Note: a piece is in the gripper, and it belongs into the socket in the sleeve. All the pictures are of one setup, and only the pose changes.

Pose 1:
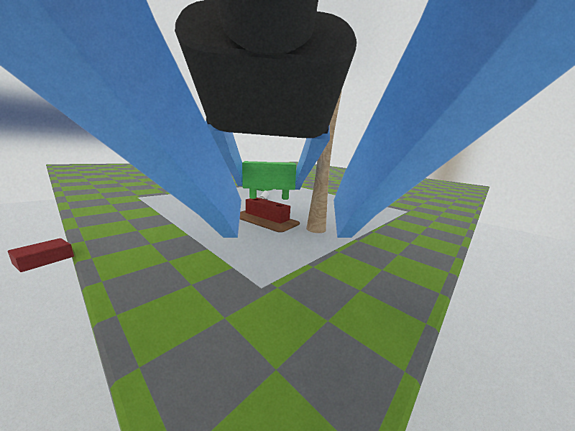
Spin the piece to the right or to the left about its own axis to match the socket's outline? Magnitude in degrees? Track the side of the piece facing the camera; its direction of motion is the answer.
left, 37.7°
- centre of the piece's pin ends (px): (269, 198)

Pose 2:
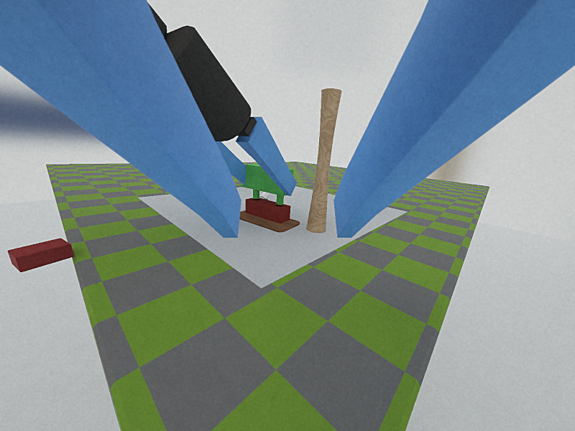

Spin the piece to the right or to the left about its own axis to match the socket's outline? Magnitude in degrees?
0.0°
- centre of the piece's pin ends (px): (267, 201)

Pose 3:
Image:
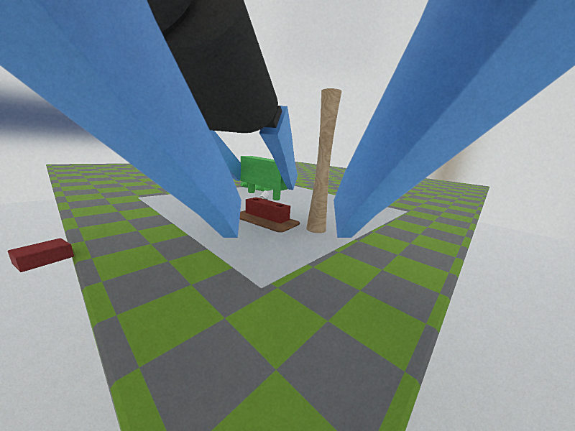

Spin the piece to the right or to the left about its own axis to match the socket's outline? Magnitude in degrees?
0.0°
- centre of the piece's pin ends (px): (263, 195)
